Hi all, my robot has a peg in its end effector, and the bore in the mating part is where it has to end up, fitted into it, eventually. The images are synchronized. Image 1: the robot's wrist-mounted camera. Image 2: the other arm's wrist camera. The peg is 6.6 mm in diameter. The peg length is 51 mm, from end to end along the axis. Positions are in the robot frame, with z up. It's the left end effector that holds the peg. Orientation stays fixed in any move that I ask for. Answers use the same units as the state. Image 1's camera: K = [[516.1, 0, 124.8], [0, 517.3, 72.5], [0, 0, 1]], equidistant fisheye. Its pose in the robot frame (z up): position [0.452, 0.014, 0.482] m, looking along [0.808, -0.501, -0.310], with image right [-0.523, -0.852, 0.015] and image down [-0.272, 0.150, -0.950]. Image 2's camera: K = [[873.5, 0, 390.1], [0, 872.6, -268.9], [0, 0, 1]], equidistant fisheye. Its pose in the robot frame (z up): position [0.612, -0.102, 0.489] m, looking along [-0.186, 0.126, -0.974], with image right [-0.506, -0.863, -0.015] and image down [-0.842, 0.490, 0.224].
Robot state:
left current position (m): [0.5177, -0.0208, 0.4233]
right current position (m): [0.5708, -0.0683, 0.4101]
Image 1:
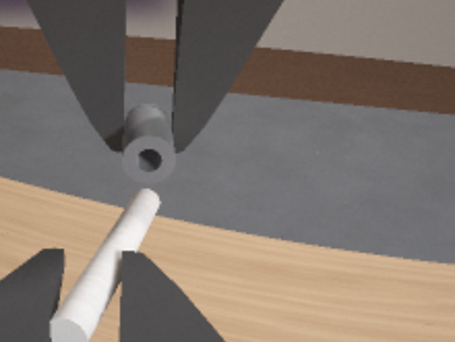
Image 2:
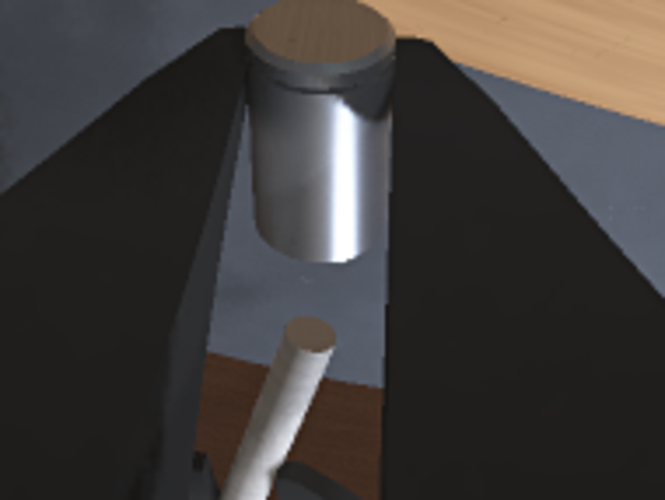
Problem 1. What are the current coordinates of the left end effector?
[0.5177, -0.0208, 0.4233]

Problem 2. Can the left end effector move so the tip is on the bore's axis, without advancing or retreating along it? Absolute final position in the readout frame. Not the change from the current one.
[0.5171, -0.0218, 0.4231]
